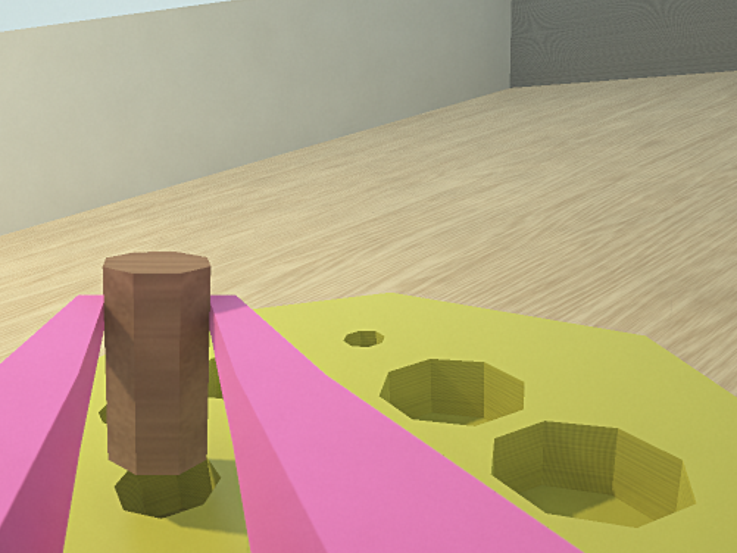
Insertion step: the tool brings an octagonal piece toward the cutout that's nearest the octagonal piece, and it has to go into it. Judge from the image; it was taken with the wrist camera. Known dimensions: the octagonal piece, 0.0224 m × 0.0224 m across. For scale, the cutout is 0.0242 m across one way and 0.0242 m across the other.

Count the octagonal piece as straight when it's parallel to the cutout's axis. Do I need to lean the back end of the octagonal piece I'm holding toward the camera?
Yes.

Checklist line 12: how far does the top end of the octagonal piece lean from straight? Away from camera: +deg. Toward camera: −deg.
4°

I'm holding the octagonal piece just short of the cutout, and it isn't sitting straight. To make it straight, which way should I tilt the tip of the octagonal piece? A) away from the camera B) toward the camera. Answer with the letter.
A

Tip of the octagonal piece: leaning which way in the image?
Left

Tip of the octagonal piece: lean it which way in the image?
Right

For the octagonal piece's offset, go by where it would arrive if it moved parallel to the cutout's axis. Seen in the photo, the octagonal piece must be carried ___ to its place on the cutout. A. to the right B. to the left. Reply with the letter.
A
